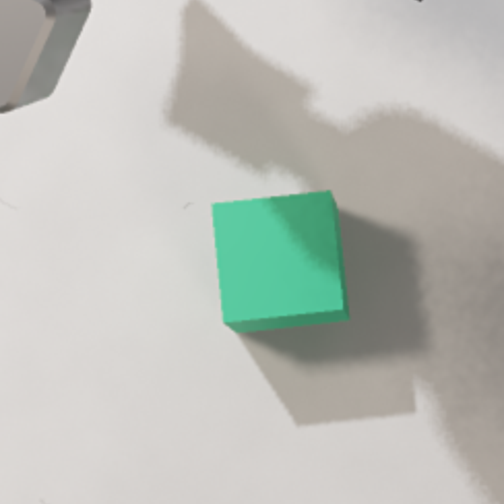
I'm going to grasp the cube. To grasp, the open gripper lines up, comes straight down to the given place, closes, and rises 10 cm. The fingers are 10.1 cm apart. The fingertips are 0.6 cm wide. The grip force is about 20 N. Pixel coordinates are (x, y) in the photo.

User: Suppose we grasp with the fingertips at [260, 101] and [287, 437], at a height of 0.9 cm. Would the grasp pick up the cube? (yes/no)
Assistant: yes
